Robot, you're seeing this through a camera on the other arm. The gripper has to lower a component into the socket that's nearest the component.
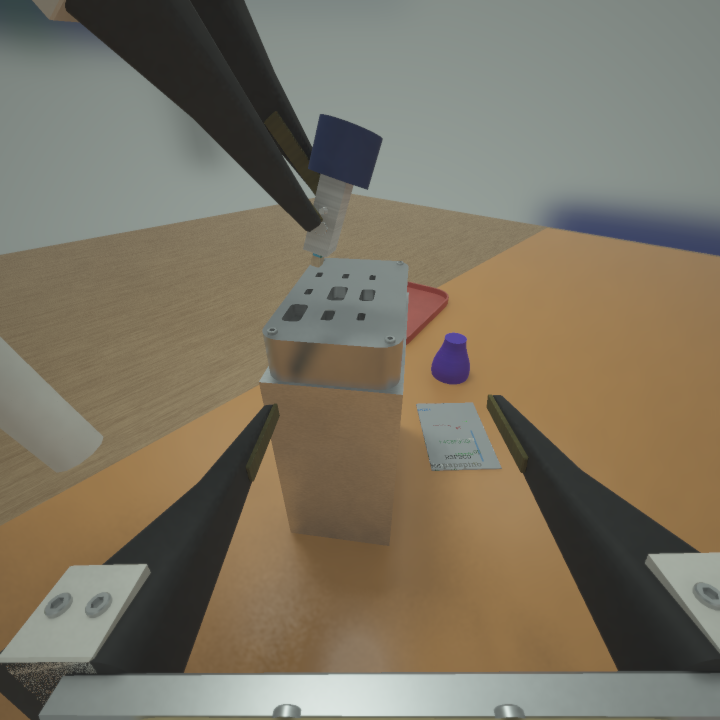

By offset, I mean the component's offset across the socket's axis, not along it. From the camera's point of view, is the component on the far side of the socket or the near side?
The far side
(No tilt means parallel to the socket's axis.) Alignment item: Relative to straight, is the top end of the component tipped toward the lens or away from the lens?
The top end is tipped 5° away from the lens.
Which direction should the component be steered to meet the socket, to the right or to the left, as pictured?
It should be steered to the right.
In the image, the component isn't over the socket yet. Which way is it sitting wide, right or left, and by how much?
Left, 3.6 mm
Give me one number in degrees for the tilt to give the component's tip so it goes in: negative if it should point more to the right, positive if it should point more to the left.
-18°
